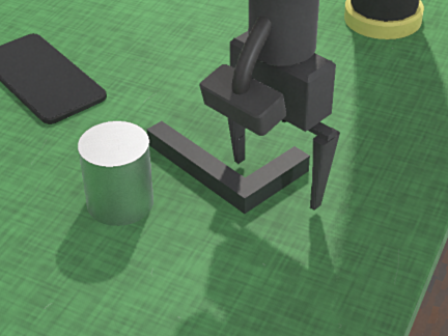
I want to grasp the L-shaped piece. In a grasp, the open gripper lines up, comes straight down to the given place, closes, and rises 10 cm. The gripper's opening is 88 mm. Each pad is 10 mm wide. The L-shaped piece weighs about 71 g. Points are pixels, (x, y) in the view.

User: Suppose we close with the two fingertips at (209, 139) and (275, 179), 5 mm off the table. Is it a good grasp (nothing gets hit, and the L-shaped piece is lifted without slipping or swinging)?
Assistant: No
